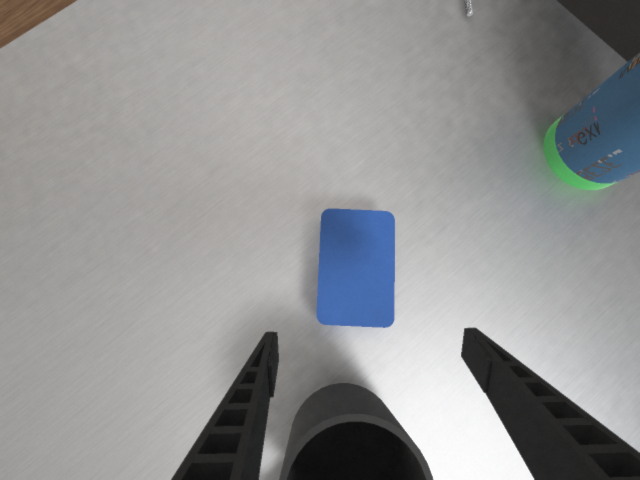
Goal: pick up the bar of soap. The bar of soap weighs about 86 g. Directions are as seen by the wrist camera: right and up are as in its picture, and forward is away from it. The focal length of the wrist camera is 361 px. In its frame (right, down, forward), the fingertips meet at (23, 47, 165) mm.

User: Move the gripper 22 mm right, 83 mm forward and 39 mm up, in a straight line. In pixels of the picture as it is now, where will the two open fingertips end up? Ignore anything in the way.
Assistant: (324, 253) and (446, 251)

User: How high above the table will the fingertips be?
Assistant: 33 mm

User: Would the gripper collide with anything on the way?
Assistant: No
